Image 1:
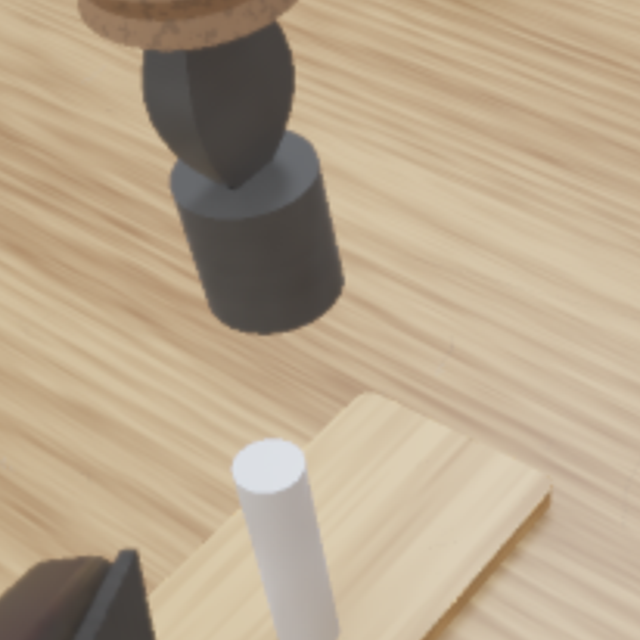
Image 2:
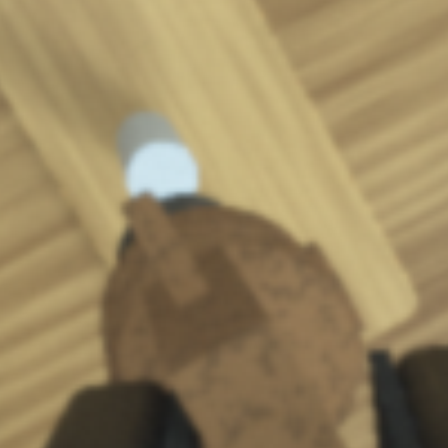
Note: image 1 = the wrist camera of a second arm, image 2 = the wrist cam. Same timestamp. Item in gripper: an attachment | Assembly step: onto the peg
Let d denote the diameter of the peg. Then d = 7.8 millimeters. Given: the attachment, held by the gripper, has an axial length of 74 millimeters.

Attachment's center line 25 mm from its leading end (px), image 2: [207, 306]
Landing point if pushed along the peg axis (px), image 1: [308, 447]
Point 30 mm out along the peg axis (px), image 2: [185, 226]
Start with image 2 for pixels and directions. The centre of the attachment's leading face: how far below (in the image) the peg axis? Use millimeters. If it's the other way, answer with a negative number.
4.8
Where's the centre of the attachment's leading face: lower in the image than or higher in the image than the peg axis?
Lower
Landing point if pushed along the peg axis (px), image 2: [167, 220]
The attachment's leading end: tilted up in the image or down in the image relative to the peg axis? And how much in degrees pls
3° down
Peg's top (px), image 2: [162, 177]
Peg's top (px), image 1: [268, 465]
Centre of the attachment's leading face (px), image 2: [184, 260]
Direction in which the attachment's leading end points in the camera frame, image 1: [0.05, 0.61, 0.79]
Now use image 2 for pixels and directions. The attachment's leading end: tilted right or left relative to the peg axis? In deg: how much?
0°
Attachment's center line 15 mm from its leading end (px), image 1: [240, 157]
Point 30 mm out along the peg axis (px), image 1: [213, 238]
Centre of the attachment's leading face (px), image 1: [276, 289]
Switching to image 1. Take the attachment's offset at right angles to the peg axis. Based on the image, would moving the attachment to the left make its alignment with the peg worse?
No
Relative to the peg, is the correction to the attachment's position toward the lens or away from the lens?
Toward the lens
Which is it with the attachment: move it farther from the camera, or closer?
Move it closer to the camera, 1.5 mm.
